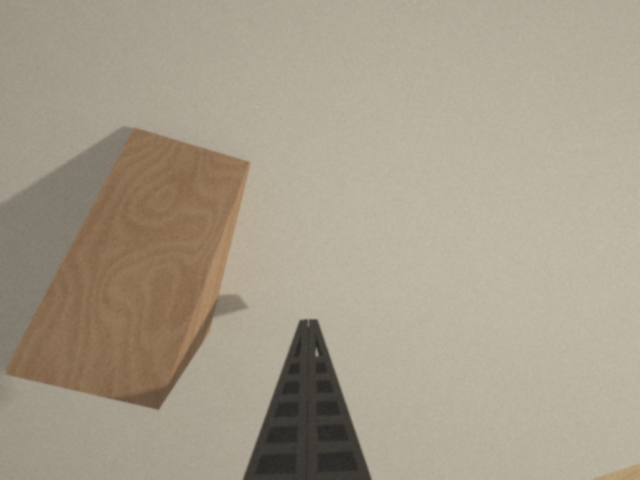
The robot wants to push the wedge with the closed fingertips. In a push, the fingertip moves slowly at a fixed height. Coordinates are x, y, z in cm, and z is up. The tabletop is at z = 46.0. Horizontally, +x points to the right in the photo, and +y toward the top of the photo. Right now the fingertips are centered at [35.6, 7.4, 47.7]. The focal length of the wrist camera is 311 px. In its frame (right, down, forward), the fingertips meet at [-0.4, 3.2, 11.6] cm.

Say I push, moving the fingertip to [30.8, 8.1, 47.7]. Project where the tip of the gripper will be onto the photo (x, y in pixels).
[175, 307]

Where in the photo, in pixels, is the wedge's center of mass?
[152, 274]

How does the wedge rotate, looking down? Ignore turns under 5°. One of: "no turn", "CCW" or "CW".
CW

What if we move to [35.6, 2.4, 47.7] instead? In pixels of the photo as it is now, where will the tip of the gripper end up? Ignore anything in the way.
[309, 437]

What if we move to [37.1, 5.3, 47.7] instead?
[348, 373]

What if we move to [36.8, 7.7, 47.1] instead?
[338, 308]

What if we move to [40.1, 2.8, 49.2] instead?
[435, 462]
